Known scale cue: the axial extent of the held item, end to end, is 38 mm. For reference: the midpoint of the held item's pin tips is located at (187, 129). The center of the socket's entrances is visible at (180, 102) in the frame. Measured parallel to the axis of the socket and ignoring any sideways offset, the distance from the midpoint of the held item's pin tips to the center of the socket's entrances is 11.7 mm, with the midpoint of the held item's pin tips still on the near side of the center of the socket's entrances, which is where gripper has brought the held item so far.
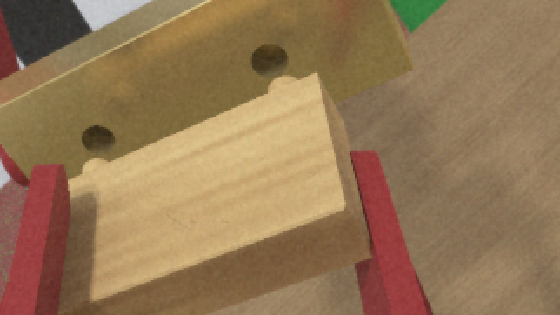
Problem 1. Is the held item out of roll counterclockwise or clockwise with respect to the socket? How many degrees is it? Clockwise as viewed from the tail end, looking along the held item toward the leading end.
1° clockwise
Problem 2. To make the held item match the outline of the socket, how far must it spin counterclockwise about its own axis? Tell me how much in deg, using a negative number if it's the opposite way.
1
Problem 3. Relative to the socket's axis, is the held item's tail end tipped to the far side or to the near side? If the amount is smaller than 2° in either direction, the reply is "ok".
far side
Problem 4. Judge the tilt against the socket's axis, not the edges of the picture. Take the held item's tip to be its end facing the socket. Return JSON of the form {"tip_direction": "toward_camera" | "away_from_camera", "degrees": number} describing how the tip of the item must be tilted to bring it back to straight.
{"tip_direction": "away_from_camera", "degrees": 8}
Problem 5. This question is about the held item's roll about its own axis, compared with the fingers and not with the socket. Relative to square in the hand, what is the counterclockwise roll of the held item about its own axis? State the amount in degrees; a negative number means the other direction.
26
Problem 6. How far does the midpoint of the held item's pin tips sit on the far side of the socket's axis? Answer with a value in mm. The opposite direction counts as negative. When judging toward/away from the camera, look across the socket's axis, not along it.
-1
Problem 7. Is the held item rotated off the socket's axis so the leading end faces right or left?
left
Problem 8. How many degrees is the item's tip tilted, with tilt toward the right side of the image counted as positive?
-7°
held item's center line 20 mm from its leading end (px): (189, 206)
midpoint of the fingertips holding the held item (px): (204, 171)
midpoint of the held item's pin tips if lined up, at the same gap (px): (174, 133)
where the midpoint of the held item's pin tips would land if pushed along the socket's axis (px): (192, 98)
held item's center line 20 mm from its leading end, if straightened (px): (176, 193)
